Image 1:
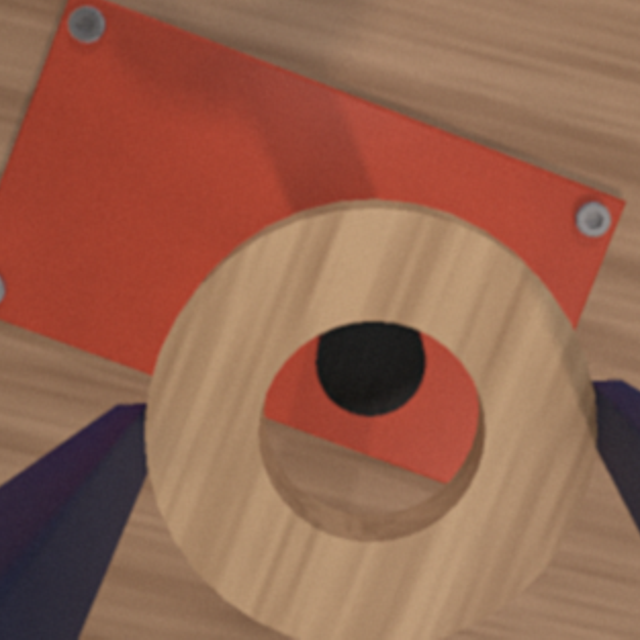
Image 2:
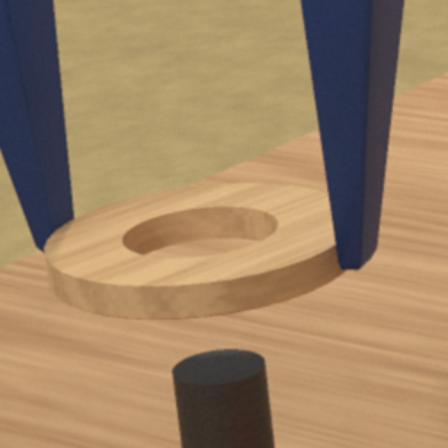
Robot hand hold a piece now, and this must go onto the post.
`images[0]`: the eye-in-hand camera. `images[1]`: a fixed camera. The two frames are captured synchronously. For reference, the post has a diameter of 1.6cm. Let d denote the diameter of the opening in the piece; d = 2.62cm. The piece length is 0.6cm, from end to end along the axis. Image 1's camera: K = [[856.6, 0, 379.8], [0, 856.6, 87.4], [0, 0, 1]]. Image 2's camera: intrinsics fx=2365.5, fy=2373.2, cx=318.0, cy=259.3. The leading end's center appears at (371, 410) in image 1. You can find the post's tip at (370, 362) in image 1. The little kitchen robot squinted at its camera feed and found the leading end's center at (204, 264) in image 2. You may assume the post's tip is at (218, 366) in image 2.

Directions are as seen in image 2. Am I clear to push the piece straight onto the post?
Yes. It's lined up and straight, so guide it straight on.
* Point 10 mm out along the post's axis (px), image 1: (372, 390)
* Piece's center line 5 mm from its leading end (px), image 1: (372, 429)
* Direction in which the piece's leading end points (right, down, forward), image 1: [-0.03, -0.05, 1.00]
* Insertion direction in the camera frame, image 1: [-0.03, -0.05, 1.00]
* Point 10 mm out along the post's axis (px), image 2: (212, 311)
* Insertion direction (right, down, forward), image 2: [0.10, 0.94, 0.33]
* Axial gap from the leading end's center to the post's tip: 18.9 mm
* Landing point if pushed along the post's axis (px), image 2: (216, 369)
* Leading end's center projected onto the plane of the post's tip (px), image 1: (369, 355)
